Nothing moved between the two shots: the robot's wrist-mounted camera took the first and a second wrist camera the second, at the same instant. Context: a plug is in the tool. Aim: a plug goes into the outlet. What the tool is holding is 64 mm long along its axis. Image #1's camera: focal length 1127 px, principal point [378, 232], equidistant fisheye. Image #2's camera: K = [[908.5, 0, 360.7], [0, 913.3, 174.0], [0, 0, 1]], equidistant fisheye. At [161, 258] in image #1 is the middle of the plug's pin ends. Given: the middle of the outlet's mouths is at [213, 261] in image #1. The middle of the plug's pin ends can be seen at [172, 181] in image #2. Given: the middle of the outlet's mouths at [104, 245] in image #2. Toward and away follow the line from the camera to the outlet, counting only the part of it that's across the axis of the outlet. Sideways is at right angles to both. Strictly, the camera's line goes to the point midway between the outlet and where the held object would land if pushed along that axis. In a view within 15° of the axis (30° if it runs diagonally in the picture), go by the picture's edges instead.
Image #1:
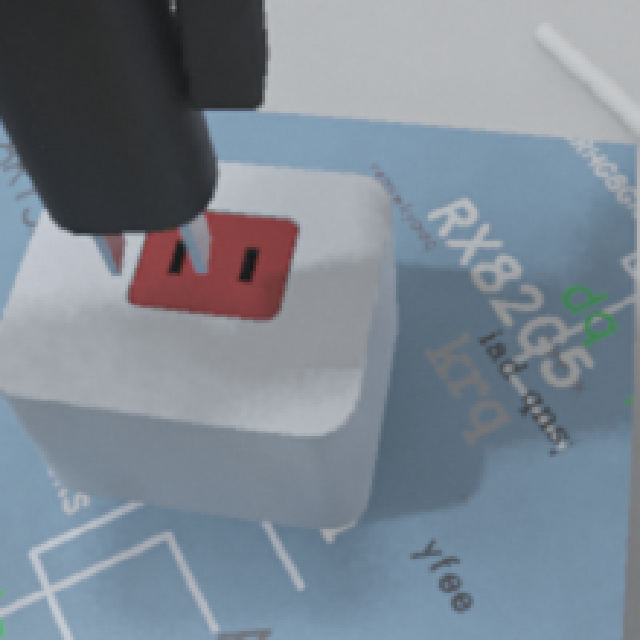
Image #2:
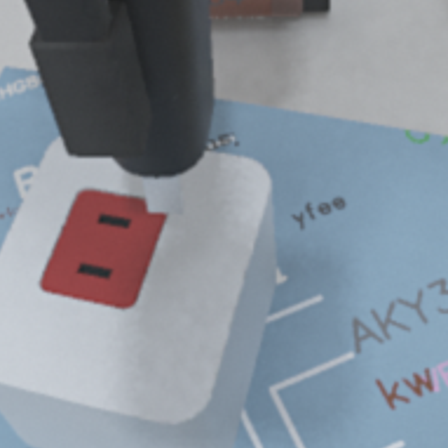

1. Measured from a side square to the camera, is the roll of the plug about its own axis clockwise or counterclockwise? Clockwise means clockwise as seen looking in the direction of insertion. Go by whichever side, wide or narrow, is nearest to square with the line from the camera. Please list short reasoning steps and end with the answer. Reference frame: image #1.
Across its tip, its midline runs from [115, 260] to [209, 256]
Square to the camera, that would run from [116, 277] to [206, 239]
So it's rolled about 25° clockwise
Answer: Clockwise

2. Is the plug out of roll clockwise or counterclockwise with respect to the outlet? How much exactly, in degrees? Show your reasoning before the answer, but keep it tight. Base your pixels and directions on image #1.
Across its tip, its midline runs from [115, 260] to [209, 256]
Matched to the outlet, that would run from [116, 254] to [208, 262]
So it's rolled about 8° counterclockwise
Answer: Counterclockwise, 8°

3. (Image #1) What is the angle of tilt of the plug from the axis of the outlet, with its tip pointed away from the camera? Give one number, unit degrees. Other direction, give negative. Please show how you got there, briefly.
If it were straight, the plug would be seen about 38° from end-on
It's seen about 36° from end-on
Its top leans 38 - 36 = 2° towards the camera, so its tip points away from the camera
Answer: 2

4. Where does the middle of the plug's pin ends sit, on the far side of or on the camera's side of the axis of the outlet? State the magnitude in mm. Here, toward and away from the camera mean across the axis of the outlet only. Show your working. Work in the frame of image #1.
Image #1: tip at [161, 258], outlet at [213, 261]
Image #2: tip at [172, 181], outlet at [104, 245]
Let g be the gap along the axis, d the offset away from image #1's camera, and s the offset to the right in image #1
s ≈ -7.7 mm
In image #1 it looks 2.3 mm out along the axis: 0.6 g + 0.8 d + 0.03 s = 2.3
In image #2 it looks 15.5 mm across the axis (right is positive): -0.99 d + 0.14 s = 15.5
Solving: g = 26.5 mm, d = -16.7 mm
Answer: Camera's side, 16.7 mm

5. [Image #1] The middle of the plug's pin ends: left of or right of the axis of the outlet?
Left

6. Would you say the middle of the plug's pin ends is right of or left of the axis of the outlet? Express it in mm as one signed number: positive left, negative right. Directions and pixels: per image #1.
7.7
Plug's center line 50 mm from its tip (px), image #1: [62, 11]
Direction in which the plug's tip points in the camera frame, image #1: [0.07, 0.56, 0.82]
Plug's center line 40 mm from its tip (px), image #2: [150, 26]
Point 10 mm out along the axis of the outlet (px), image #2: [95, 218]
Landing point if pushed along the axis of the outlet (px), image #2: [188, 258]
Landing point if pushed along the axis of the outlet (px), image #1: [192, 352]
